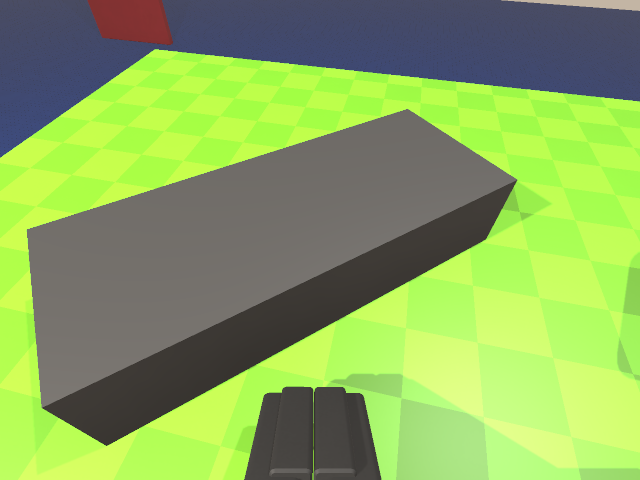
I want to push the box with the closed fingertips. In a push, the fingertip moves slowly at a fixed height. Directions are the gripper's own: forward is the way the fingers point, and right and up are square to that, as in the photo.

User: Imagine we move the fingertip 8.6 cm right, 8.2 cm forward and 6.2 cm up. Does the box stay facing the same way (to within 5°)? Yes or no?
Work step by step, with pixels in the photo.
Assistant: The push goes from (313, 415) to (495, 185).
In the photo, it goes mostly up.
The center of mass is at (294, 235). Projected to the push's height, it's at (295, 244).
The push's line passes right of the center of mass.
Pushing up, right of the center of mass, turns it counterclockwise.
Answer: No

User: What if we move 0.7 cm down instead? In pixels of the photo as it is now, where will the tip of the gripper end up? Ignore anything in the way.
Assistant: (313, 436)
